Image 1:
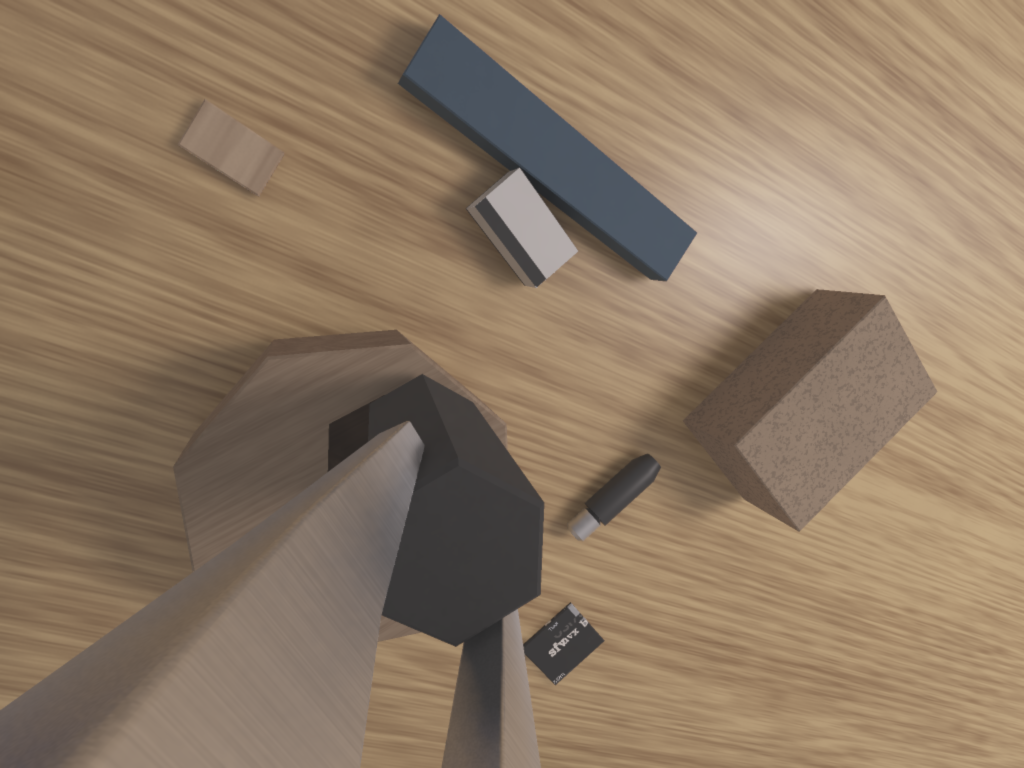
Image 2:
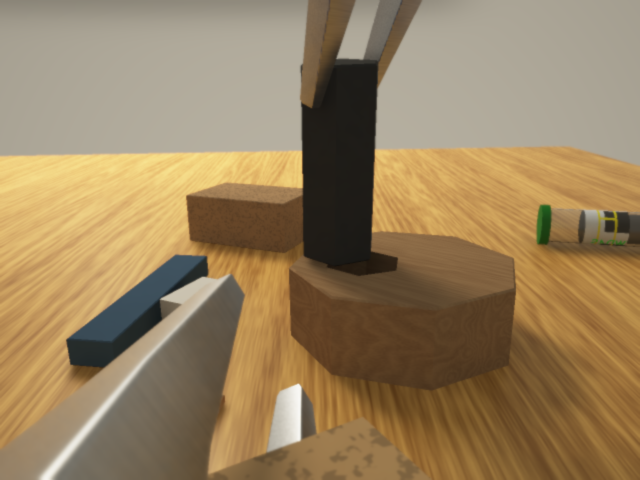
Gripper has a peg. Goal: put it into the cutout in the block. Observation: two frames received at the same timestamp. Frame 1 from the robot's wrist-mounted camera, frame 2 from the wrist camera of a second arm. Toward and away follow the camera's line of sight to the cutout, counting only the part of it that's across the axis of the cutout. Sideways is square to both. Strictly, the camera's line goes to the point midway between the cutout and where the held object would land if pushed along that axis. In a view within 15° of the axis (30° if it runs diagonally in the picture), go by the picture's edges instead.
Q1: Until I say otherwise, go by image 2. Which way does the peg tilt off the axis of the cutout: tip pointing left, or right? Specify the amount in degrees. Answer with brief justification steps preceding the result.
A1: Tip at (338, 251)
50 mm back along its center line: (339, 163)
If it were straight, that would be at (338, 161)
The difference has a component of 1.6 px right
At about 1.92 px/mm, that's 1.6 / 1.92 = 0.8 mm
Its tail end leans asin(0.8 / 50) = 1° that way, so its tip points left
Answer: 1 degree left
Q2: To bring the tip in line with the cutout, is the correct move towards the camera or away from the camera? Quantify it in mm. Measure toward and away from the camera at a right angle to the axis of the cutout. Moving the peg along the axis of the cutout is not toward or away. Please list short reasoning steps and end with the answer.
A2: Image 2: tip at (338, 251), cutout at (363, 262)
Image 1: tip at (422, 430), cutout at (381, 452)
Let g be the gap along the axis, d the offset away from image 2's camera, and s the offset to the right in image 2
s ≈ -13.4 mm
In image 2 it looks 5.6 mm out along the axis: 0.94 g + 0.33 d + 0.01 s = 5.6
In image 1 it looks 15.6 mm across the axis (right is positive): 0.73 d - 0.68 s = 15.6
Solving: g = 3.0 mm, d = 8.9 mm
Answer: 8.9 mm towards
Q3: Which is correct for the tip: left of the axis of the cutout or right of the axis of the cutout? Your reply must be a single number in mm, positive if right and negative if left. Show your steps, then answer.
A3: Tip at (338, 251), cutout at (363, 262)
Gap along the axis ≈ 3.0 mm
Pushed straight in, it lands at (338, 256)
Its miss has a component of 24.7 px left
Scale that way ≈ 1.84 px/mm
Offset = 24.7 / 1.84 = 13.4 mm
Answer: -13.4
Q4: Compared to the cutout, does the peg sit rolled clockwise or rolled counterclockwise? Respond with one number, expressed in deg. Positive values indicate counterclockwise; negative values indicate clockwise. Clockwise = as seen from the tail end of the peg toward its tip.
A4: 3
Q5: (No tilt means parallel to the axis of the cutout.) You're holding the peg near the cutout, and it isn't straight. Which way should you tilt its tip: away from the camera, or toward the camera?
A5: toward
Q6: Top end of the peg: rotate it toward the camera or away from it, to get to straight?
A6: Away
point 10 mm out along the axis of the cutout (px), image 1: (384, 461)
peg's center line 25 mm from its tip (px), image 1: (427, 451)
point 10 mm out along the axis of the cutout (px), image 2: (363, 244)
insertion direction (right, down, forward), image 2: [0.02, 0.95, 0.30]
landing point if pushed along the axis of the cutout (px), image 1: (420, 428)
